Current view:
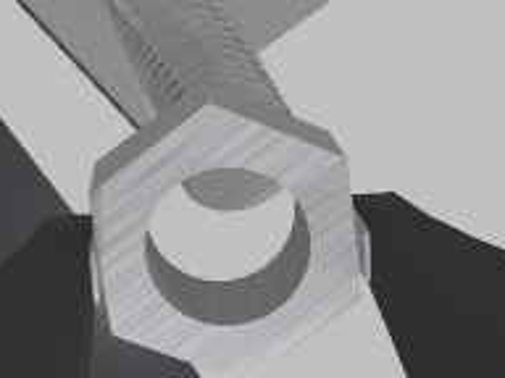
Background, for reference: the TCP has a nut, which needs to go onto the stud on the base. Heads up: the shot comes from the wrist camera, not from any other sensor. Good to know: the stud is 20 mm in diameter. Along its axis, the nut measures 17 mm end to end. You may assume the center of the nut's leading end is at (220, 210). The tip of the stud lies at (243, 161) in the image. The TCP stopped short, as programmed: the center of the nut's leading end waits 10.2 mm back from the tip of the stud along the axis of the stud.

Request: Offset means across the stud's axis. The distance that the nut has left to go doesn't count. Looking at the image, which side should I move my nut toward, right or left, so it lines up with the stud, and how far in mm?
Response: Right, 5.9 mm

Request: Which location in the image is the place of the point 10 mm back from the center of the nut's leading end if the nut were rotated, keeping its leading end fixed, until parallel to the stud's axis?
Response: (241, 255)

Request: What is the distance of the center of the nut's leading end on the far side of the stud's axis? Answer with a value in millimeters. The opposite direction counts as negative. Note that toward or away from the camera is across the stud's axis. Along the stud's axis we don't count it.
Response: -2.3

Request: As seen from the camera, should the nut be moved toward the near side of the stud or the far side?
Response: far

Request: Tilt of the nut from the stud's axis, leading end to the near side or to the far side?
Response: Far side

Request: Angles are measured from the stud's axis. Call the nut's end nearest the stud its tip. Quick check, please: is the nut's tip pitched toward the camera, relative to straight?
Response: No

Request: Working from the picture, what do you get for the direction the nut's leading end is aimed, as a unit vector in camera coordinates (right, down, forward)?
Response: [-0.08, -0.27, 0.96]

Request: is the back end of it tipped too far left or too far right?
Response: left

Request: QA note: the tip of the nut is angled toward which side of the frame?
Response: Right

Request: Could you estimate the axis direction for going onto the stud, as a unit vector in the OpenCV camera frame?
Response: [-0.30, -0.60, 0.74]

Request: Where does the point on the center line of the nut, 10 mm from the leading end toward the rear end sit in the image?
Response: (224, 231)

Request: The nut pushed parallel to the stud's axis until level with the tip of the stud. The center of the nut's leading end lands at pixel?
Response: (201, 168)
